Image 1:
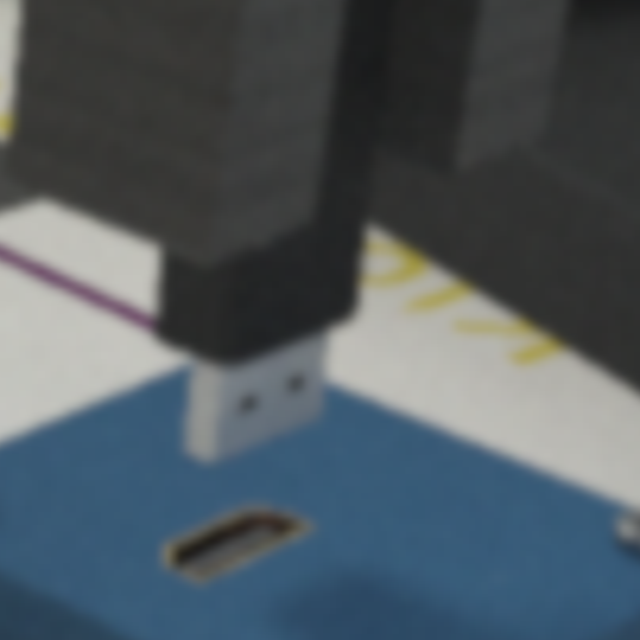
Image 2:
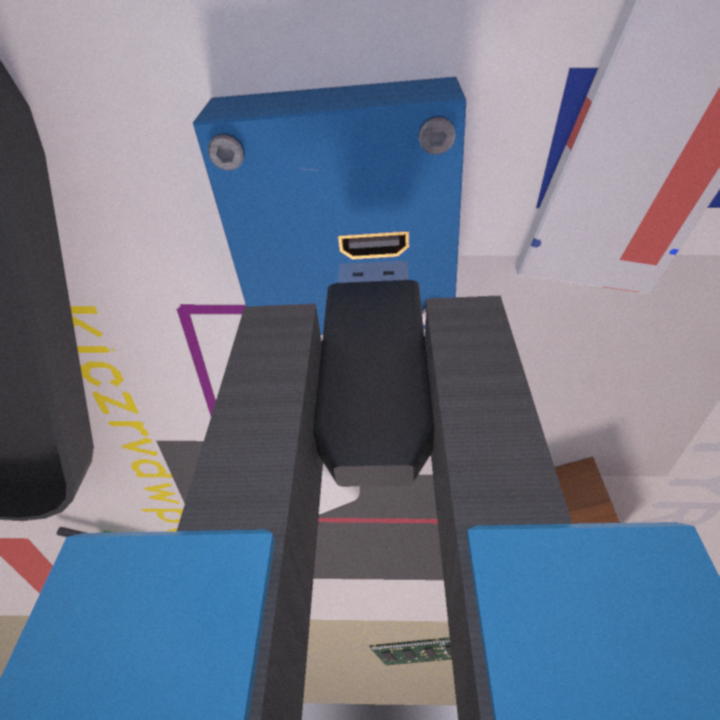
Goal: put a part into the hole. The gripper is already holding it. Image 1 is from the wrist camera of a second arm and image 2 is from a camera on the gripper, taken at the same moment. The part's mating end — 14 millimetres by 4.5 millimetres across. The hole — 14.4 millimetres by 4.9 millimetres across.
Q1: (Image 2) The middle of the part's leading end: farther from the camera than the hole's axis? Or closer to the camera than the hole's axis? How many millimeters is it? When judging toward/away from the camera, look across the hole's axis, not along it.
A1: Farther, 0.1 mm
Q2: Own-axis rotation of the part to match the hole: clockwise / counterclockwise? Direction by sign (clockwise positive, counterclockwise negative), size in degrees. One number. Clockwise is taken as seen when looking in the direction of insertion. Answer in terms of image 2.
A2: -1
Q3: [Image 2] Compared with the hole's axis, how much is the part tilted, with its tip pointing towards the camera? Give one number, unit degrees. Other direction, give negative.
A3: +2
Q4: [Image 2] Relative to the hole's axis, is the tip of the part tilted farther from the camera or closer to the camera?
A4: Closer
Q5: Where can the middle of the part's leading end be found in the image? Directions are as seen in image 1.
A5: (245, 433)
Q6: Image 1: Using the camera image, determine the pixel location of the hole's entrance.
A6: (230, 541)
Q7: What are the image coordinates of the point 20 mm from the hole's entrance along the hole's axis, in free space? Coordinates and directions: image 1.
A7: (260, 320)
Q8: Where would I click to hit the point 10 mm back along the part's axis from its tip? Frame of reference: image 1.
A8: (256, 319)
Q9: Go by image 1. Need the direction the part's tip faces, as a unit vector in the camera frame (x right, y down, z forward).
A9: [0.00, 0.89, 0.45]
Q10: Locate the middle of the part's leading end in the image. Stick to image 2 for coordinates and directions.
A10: (373, 270)
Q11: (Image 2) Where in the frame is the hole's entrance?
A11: (374, 245)
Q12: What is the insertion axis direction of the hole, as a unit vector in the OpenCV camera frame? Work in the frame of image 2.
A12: [0.02, -0.68, 0.73]
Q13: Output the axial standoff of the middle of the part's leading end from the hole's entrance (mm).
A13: 9.9 mm
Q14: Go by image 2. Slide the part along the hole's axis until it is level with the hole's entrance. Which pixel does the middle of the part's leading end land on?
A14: (373, 246)
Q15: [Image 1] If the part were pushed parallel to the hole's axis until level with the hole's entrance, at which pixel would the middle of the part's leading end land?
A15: (231, 540)
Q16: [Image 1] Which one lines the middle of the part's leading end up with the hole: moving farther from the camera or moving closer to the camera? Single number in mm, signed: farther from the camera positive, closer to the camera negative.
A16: -0.1
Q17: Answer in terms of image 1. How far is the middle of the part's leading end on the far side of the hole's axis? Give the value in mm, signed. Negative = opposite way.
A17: +0.1
